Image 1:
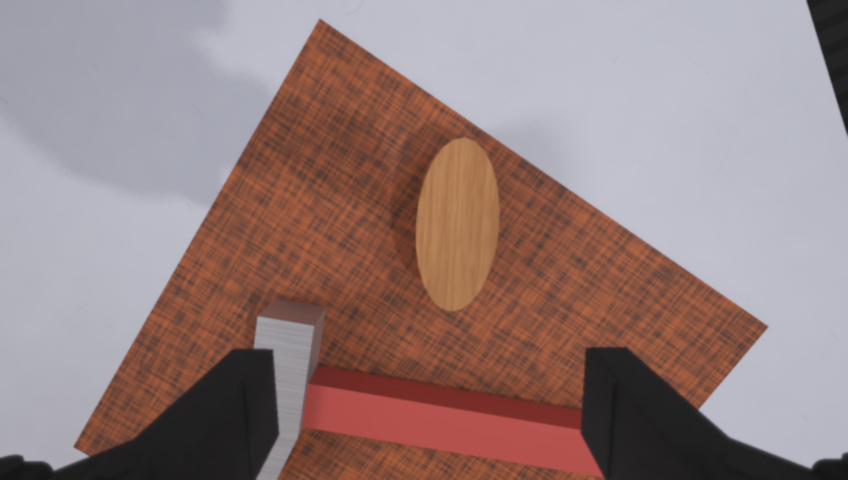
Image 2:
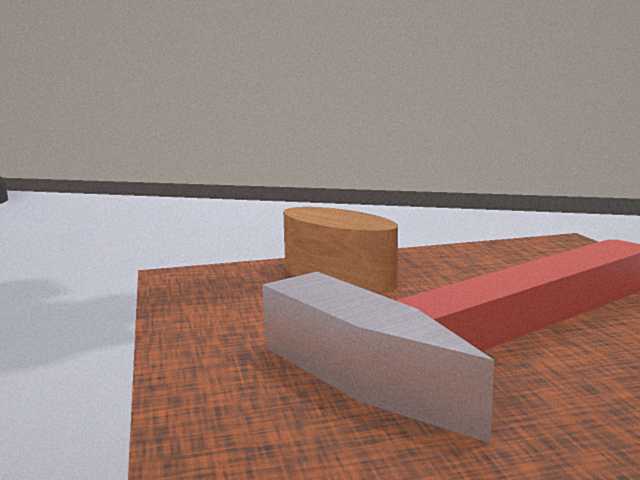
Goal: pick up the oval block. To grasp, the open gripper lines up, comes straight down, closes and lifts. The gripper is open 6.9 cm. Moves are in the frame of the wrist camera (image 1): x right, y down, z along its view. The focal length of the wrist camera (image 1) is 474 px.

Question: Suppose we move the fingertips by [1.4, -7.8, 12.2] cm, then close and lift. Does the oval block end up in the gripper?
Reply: Yes.
